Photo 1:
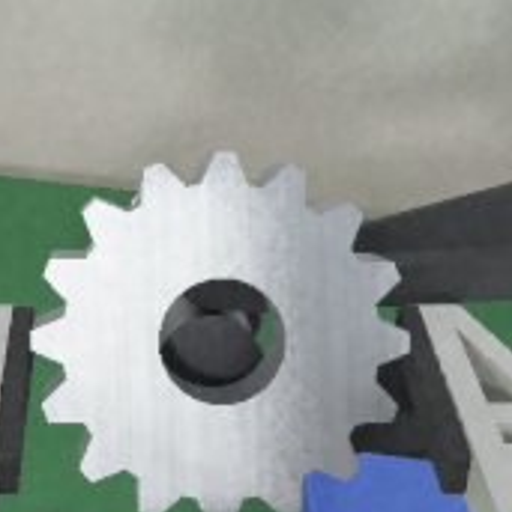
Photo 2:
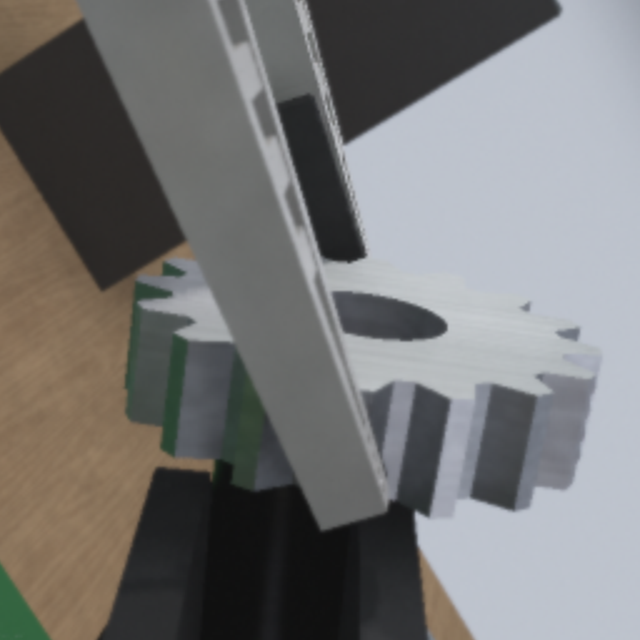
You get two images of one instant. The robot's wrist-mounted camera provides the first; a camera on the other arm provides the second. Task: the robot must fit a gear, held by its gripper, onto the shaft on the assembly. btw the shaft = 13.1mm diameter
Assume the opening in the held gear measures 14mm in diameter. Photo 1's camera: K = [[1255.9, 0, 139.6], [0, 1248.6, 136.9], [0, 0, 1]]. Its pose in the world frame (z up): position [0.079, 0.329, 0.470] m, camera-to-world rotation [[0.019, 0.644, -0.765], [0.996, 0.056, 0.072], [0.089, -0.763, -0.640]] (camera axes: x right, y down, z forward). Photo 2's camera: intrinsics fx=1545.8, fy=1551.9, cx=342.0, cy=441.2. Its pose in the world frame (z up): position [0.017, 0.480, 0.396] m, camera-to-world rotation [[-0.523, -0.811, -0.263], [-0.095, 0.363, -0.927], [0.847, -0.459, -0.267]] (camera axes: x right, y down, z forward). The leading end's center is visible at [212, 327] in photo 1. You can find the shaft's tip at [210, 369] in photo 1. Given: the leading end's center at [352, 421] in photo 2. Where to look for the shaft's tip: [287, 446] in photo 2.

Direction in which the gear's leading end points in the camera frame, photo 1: [-0.05, 0.00, 1.00]
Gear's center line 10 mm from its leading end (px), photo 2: [369, 315]
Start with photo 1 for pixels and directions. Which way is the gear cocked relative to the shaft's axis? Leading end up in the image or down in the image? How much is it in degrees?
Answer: Down, 3 degrees
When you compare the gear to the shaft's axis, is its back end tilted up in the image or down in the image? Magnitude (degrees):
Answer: Up, 3 degrees
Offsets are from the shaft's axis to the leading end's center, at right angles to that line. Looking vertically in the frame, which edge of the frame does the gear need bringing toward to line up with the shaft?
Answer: The bottom edge
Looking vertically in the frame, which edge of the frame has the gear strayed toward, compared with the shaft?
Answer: The top edge
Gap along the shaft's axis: 3 mm
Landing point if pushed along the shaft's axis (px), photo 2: [349, 452]
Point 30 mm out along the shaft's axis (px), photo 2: [318, 112]
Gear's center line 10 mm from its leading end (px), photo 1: [222, 341]
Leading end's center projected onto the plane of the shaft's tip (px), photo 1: [210, 322]
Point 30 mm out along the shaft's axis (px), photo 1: [231, 442]
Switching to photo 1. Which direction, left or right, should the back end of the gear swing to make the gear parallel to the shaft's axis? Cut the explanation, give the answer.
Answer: Left
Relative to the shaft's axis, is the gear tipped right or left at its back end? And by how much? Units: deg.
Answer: Right, 2 degrees
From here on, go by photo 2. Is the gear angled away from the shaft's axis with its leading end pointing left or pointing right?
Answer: Left
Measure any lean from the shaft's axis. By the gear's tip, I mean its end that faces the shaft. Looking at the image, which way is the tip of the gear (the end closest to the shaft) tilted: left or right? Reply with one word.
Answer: left
